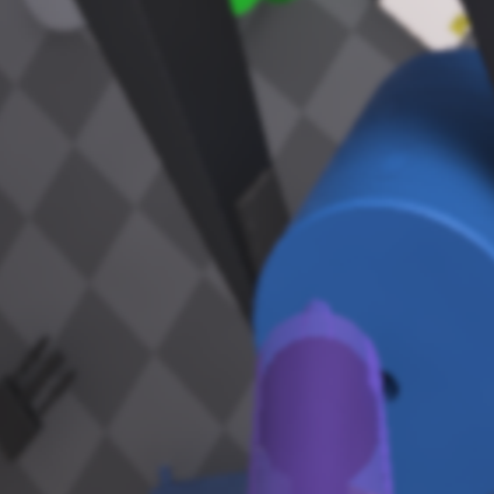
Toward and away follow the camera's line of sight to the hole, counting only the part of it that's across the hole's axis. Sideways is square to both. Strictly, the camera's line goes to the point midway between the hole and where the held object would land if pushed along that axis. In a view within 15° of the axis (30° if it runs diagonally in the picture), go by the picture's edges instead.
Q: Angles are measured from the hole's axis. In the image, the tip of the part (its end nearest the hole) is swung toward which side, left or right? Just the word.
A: left

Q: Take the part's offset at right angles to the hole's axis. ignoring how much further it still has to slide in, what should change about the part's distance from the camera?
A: make it farther

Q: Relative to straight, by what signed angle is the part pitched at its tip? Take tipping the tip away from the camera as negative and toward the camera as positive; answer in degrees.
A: -10°

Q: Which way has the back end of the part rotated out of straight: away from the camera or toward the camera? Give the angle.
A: Toward the camera, 10°

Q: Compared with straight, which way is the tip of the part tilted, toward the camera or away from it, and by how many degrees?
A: Away from the camera, 10°

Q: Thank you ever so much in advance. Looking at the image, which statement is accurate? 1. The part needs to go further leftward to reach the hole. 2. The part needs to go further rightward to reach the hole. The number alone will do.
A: 2

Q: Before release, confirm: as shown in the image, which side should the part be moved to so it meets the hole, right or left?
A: Right
